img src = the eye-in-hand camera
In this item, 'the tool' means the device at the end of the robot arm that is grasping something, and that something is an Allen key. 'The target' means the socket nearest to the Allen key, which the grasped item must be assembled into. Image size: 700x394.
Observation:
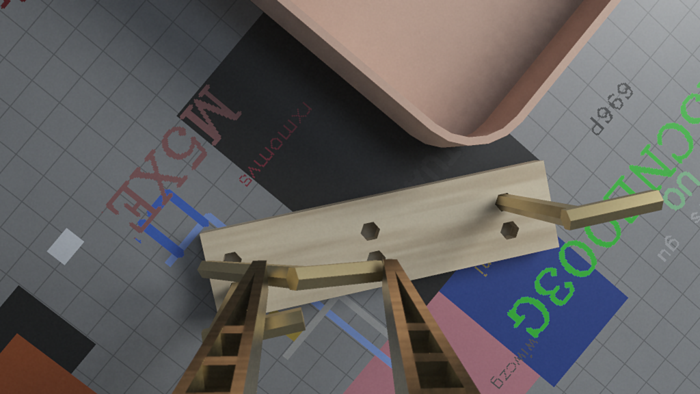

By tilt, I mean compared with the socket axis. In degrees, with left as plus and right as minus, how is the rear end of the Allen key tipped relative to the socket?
-29°
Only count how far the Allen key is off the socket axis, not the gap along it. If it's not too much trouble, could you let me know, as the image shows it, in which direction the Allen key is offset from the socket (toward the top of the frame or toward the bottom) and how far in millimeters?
Toward the bottom of the frame, 0.7 mm
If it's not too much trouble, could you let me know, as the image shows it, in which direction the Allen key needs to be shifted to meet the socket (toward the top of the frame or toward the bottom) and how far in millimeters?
Toward the top of the frame, 0.7 mm
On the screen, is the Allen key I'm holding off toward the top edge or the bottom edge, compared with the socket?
bottom
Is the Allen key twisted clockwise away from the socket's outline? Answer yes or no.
Yes
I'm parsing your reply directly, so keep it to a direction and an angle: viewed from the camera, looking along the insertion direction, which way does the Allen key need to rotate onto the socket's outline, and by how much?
counterclockwise 12°
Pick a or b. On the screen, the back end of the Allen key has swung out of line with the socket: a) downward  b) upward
b
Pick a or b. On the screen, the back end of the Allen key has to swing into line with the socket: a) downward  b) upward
a
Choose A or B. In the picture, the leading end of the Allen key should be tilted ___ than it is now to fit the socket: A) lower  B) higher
B
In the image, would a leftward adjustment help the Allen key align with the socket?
No
